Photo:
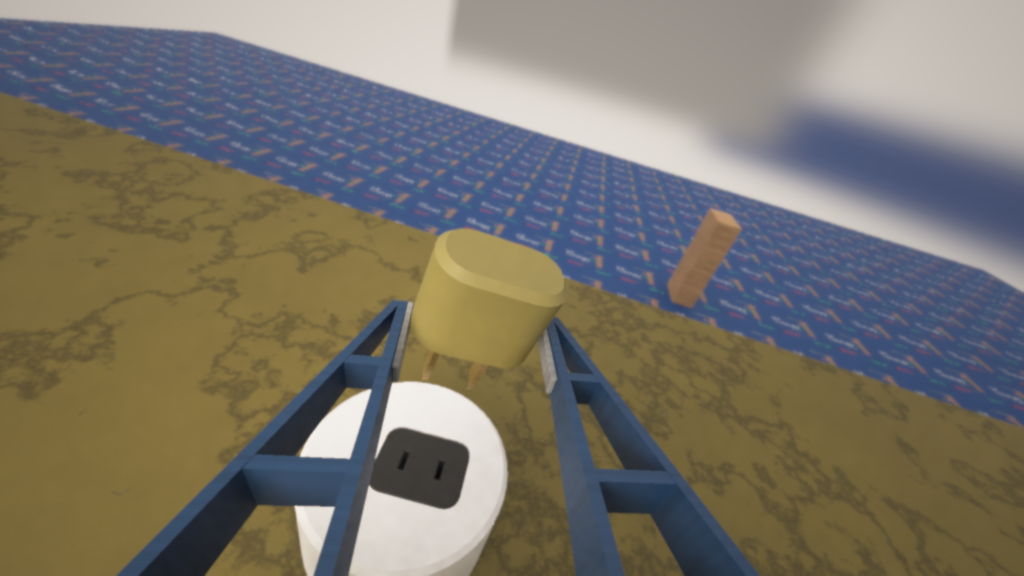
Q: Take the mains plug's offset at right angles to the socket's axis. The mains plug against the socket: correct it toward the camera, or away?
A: away

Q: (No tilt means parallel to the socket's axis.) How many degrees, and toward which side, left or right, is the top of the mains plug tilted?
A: 9.3 degrees, right

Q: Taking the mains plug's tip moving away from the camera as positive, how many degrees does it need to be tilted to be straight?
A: -5.5°

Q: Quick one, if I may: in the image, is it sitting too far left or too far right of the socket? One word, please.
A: right

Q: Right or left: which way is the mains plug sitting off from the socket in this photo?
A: right

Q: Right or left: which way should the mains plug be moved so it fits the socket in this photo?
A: left

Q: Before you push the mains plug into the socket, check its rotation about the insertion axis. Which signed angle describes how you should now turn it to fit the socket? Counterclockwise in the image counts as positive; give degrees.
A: -12.1°
